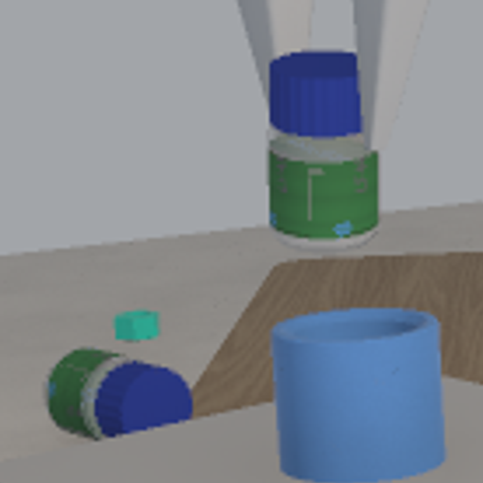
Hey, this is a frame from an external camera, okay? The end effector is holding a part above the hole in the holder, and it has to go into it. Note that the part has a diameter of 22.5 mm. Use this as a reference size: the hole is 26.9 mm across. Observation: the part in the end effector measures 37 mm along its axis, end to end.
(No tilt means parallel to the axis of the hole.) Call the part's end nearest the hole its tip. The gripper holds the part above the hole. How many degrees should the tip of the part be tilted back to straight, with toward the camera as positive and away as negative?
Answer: +10°
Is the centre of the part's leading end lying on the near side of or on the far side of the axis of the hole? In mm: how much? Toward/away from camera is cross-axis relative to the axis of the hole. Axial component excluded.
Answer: Unclear from this view: probably between 15.0 mm to the near side and 1.0 mm to the far side. A closer look or another angle would help.
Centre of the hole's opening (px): (354, 324)
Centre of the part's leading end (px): (324, 238)
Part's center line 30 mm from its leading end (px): (322, 97)
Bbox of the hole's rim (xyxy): [290, 311, 418, 337]
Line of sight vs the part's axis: 70 degrees
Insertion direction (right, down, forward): [0.05, 0.97, 0.23]
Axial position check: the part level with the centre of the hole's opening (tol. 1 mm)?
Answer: No
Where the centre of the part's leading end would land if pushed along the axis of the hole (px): (330, 329)
